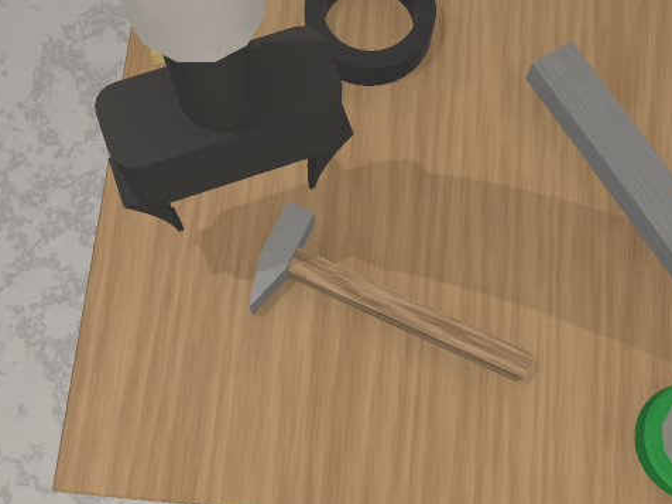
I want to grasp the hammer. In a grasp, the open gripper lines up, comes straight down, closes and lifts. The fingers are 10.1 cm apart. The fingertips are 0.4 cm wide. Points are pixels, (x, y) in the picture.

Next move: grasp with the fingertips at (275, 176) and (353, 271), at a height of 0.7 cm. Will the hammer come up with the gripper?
No
